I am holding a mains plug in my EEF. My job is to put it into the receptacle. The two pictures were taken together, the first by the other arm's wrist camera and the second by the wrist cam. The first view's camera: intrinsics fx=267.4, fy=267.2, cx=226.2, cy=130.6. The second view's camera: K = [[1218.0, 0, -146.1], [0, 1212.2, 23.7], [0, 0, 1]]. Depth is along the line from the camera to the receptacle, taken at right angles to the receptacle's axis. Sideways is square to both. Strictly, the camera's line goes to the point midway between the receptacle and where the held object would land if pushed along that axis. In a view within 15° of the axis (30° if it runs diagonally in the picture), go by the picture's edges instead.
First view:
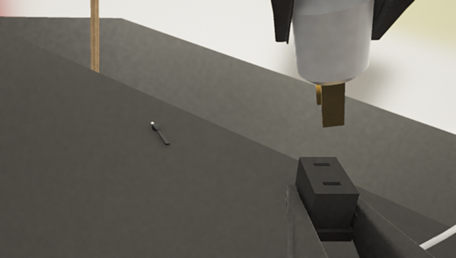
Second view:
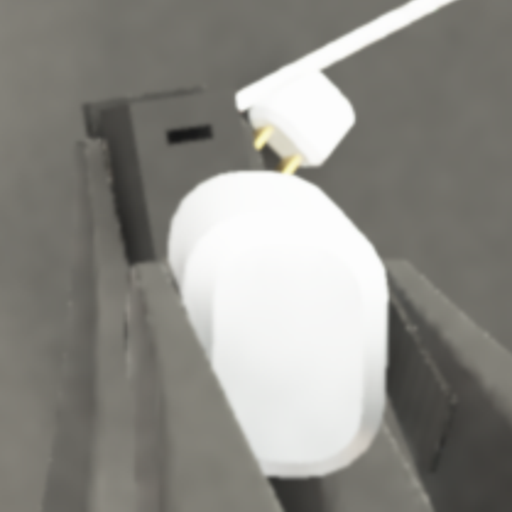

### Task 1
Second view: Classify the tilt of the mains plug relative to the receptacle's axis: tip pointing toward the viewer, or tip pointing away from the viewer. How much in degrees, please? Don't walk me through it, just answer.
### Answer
away, 12°

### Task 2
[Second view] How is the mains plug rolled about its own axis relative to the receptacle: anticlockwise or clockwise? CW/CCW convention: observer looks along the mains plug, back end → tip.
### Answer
clockwise

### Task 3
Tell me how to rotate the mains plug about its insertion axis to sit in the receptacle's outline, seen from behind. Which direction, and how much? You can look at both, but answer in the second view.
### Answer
Counterclockwise, 8 degrees

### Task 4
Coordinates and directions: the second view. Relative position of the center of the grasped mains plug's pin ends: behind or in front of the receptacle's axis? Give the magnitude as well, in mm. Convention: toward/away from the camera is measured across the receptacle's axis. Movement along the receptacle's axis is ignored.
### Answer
in front, 5 mm

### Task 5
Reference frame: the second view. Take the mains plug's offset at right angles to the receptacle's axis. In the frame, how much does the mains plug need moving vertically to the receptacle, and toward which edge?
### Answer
8 mm, toward the top edge

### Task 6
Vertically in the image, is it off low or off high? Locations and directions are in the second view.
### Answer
Low

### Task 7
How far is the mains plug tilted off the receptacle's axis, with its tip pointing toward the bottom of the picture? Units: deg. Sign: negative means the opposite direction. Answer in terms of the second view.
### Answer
-13
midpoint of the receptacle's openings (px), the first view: x=326, y=173
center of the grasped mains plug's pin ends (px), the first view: x=329, y=114
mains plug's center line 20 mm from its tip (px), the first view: x=328, y=58
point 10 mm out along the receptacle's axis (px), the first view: x=331, y=153
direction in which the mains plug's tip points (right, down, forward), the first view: [0.24, 0.76, 0.60]
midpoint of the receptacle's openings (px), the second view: x=197, y=176
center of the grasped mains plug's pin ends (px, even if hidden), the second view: x=232, y=242
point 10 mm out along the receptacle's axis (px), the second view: x=219, y=177
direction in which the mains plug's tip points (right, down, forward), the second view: [0.18, -0.08, 0.98]
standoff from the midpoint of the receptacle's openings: 30 mm
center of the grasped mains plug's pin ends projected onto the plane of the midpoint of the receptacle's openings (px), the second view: x=162, y=230
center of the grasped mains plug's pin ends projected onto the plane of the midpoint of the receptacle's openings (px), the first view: x=315, y=184
